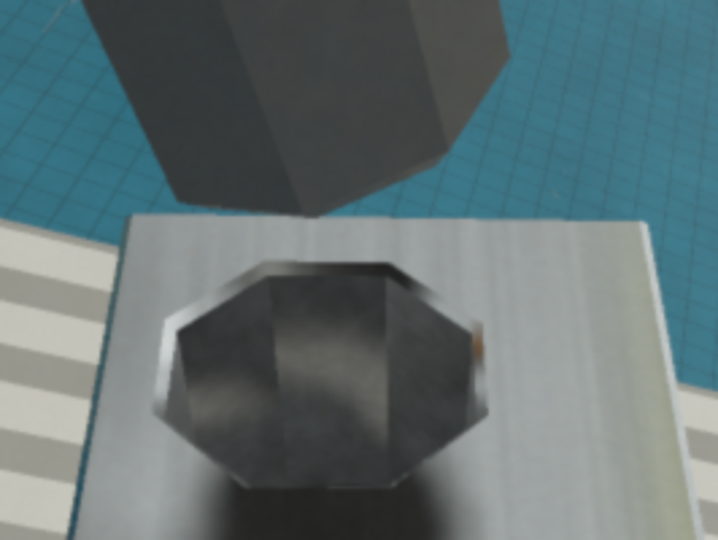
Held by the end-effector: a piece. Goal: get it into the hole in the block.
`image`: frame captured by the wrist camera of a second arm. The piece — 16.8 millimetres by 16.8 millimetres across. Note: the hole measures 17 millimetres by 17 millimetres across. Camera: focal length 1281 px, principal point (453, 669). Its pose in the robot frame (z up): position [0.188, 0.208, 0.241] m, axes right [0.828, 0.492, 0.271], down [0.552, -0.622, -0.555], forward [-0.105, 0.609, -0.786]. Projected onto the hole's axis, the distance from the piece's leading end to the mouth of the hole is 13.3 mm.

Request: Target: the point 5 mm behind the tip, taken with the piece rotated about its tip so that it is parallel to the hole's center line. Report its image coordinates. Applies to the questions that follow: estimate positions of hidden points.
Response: (327, 15)
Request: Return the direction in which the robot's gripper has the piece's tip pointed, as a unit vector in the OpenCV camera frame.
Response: [0.23, 0.55, 0.80]
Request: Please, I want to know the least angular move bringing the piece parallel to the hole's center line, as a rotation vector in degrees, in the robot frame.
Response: [-8, 14, 0]
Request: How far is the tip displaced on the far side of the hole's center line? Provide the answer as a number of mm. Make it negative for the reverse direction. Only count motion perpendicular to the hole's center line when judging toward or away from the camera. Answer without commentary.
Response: +3
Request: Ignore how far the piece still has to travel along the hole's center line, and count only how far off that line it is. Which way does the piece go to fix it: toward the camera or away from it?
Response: Toward the camera, 3 mm.
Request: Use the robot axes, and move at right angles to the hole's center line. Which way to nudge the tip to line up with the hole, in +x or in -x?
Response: +x
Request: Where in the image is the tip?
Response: (331, 117)
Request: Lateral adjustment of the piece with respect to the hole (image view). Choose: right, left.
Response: Left
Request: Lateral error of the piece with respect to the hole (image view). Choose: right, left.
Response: Right
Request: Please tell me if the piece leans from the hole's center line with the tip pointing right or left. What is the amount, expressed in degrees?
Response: right, 16°
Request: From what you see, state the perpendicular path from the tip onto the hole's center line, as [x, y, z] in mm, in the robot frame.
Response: [0.8, -2.9, -0.2]
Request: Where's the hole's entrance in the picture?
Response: (323, 366)
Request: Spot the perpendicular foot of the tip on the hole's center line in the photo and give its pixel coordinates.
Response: (310, 151)
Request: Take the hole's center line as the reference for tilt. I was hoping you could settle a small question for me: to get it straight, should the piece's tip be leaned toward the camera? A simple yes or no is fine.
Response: No
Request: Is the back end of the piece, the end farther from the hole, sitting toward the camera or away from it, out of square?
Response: Away from it
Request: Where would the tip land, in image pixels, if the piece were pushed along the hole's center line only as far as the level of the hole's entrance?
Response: (340, 332)
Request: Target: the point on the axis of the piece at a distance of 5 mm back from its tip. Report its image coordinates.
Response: (297, 18)
